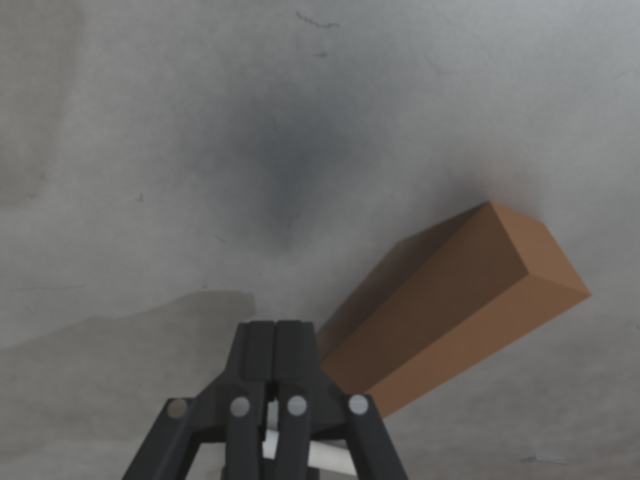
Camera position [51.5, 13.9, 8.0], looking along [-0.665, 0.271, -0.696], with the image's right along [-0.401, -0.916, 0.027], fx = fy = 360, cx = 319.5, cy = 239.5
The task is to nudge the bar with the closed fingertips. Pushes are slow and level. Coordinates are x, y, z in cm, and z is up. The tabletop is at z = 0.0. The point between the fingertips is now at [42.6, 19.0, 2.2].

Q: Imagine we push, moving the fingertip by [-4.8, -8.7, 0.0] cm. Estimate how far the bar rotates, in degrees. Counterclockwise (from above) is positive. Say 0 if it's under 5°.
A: -44

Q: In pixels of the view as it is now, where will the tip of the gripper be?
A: [573, 341]

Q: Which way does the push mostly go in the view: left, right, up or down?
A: right

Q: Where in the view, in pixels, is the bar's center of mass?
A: [406, 346]

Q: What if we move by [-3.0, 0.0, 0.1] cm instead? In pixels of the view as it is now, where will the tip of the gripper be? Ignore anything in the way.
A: [316, 372]

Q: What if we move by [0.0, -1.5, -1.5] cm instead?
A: [320, 284]
